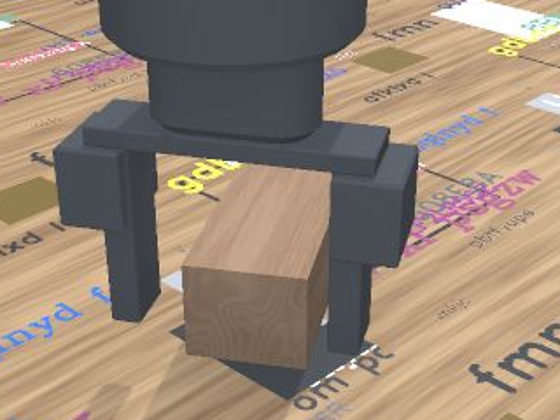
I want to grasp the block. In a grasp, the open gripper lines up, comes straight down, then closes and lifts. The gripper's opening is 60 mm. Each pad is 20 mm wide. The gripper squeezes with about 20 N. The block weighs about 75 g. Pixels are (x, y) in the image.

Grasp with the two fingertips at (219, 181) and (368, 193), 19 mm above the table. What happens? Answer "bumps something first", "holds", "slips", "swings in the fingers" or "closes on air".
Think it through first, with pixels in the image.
Way in: clear.
The fingers overlap it by 15 mm from their tips.
Width at the pads: 40 mm
Once gripped, the pads press on it head-on.
Weight: about 75 g
Center of mass: (274, 252), 43 mm horizontally from the middle of where it's gripped
The pads can hold that.
Answer: holds
